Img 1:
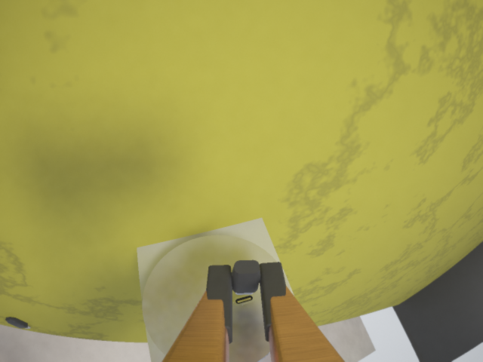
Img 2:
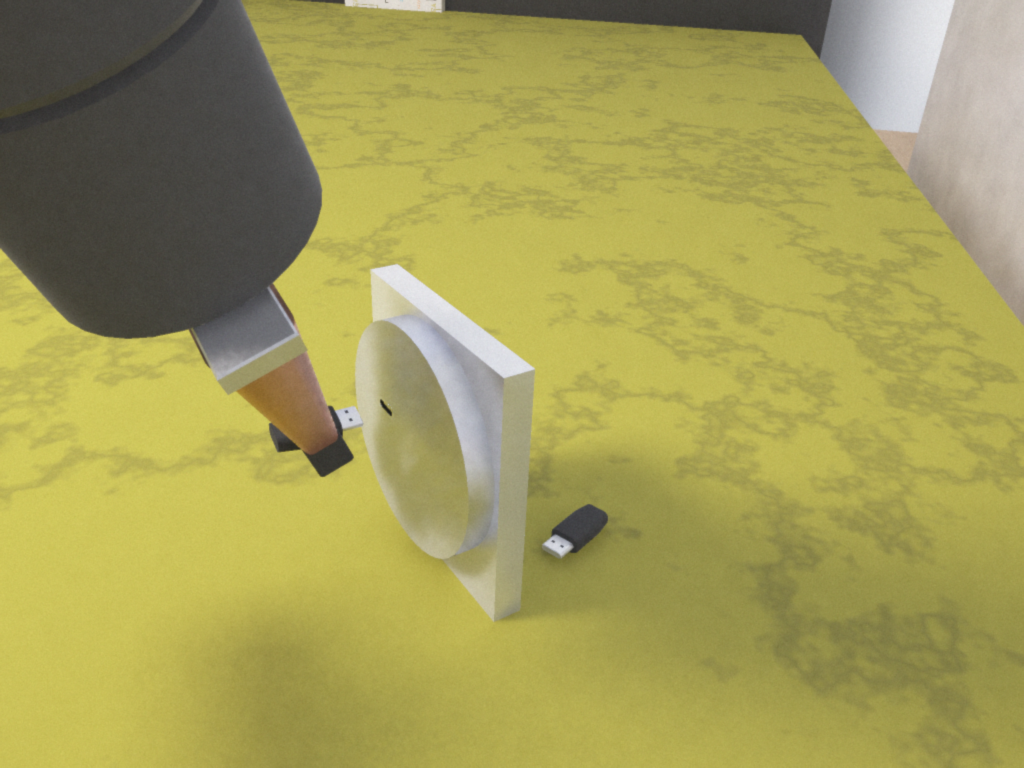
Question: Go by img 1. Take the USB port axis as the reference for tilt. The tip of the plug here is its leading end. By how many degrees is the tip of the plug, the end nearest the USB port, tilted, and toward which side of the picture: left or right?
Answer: 4° to the left
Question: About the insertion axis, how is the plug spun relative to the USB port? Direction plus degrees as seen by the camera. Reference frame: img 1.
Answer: CW 14°
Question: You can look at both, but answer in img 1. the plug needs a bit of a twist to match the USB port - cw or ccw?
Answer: ccw
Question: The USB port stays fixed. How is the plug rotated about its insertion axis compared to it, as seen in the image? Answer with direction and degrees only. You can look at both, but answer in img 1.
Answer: clockwise 14 degrees
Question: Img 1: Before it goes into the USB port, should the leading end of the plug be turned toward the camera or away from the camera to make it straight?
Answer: away
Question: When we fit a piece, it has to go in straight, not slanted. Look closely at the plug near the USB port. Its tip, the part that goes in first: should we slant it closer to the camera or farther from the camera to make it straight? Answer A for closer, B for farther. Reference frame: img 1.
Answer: B
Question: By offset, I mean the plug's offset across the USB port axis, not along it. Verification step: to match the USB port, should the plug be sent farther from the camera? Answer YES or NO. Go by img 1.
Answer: NO
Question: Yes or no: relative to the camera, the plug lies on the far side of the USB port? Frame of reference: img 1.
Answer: Yes
